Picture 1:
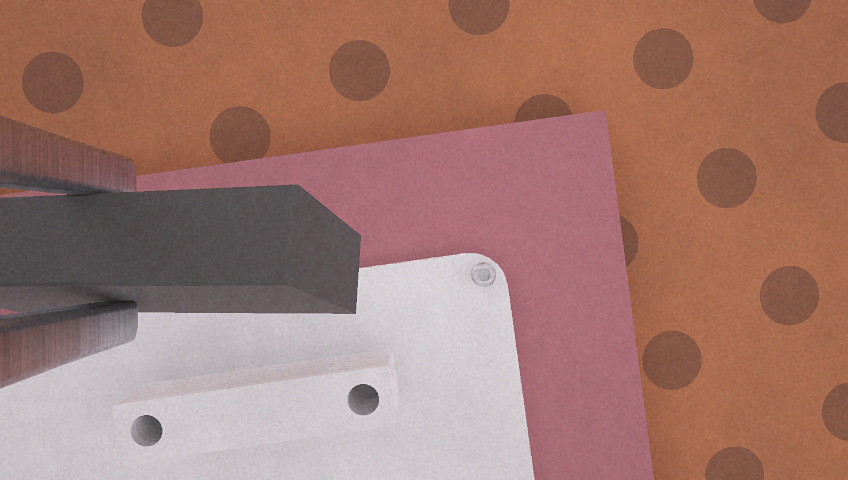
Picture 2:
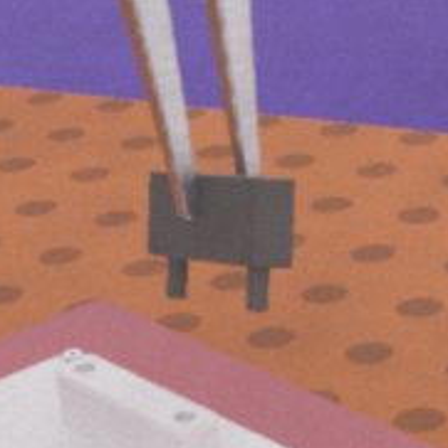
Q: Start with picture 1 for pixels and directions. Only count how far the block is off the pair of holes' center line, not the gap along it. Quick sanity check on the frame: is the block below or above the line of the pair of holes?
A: Above
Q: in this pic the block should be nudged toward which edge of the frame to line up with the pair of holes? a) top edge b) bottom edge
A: b
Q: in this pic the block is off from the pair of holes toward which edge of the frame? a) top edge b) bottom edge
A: a
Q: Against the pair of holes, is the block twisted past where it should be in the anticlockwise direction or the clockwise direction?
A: clockwise
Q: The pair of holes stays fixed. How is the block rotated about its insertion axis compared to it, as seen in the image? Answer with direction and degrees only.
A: clockwise 8 degrees
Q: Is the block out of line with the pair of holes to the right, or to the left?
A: left
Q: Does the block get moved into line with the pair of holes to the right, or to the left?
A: right
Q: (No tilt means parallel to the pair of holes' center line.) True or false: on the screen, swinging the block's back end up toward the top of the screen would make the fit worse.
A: True
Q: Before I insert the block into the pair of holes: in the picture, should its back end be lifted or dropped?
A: Dropped
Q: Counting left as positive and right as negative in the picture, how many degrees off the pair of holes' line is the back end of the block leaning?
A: 14°
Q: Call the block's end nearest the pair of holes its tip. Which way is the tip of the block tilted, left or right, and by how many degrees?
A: Right, 14 degrees
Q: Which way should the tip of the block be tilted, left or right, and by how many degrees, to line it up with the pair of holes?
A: Left, 14 degrees
